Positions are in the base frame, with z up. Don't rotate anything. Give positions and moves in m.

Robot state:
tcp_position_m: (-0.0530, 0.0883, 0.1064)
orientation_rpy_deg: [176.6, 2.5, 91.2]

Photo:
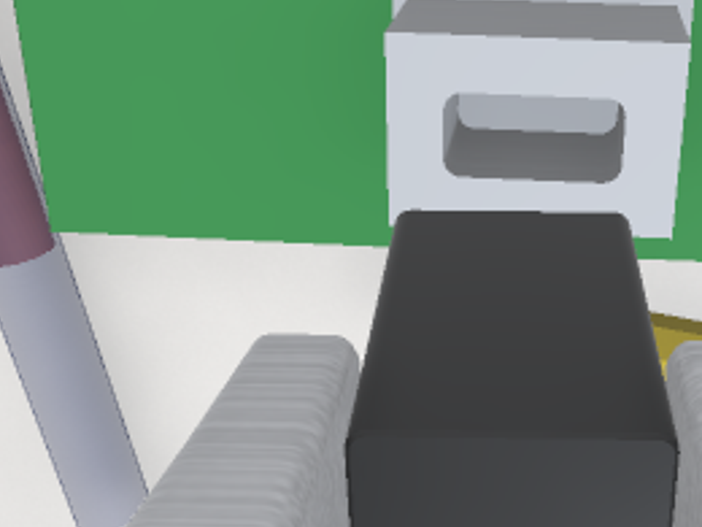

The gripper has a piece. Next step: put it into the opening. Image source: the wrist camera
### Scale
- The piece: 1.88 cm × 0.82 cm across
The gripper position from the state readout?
(-0.0530, 0.0883, 0.1064)

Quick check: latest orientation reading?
[176.6, 2.5, 91.2]

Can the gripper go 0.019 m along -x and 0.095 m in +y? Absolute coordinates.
(-0.0720, 0.1833, 0.1064)
